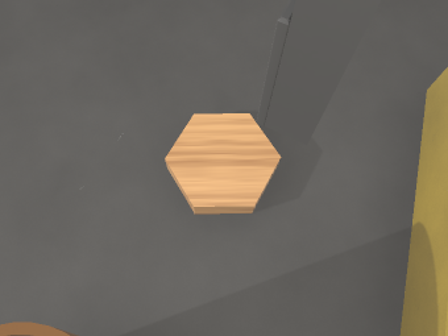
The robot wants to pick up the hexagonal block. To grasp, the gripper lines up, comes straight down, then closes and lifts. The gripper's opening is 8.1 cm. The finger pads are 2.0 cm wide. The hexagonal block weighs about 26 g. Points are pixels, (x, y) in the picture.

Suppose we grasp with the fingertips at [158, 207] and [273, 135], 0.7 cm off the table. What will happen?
It's held firmly, and lifts cleanly.
